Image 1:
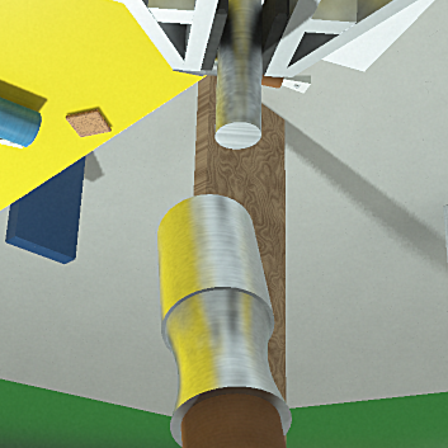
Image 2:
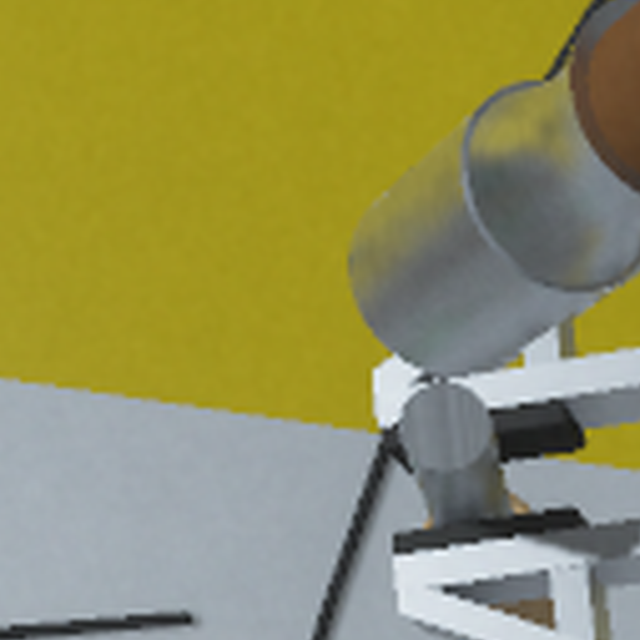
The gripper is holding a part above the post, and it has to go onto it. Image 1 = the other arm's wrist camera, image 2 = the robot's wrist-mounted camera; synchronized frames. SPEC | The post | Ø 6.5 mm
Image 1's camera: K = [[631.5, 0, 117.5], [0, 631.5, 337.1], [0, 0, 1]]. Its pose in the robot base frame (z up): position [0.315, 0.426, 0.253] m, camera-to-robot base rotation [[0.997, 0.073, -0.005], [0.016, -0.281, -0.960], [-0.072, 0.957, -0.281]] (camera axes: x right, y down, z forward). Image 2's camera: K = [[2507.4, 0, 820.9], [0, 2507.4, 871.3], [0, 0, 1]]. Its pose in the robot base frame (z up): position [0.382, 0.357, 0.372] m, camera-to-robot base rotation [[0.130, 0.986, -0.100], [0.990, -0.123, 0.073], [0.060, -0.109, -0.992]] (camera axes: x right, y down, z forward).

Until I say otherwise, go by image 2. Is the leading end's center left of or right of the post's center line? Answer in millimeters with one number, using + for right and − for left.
2.4

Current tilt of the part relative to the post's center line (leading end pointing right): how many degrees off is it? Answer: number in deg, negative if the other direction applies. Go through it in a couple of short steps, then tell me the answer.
Leading end at (440, 281)
20 mm back along its center line: (578, 172)
If it were straight, that would be at (408, 160)
The difference has a component of 161.7 px right
At about 17.7 px/mm, that's 161.7 / 17.7 = 9.1 mm
Its tail end leans asin(9.1 / 20) = 27° that way, so its leading end points left
Final answer: -27

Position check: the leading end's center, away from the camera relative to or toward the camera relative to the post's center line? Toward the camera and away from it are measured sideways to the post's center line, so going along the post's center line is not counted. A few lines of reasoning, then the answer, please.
Image 2: leading end at (440, 281), post at (444, 425)
Image 1: leading end at (204, 234), post at (238, 136)
Let g be the gap along the axis, d the offset away from image 2's camera, and s the offset to the right in image 2
s ≈ 2.4 mm
In image 2 it looks 8.7 mm out along the axis: 0.29 g + 0.96 d - 0.02 s = 8.7
In image 1 it looks 12.2 mm out along the axis: 0.83 g - 0.02 d - 0.56 s = 12.2
Solving: g = 16.4 mm, d = 4.2 mm
Final answer: Away
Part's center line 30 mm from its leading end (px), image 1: (229, 416)
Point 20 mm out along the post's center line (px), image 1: (235, 266)
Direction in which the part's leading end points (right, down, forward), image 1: [0.02, -0.72, 0.70]
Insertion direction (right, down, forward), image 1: [0.07, -0.96, 0.28]
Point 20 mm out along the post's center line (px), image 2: (416, 334)
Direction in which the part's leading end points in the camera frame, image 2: [-0.52, 0.11, 0.85]
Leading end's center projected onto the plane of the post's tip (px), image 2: (461, 361)
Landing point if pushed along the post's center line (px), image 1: (208, 126)
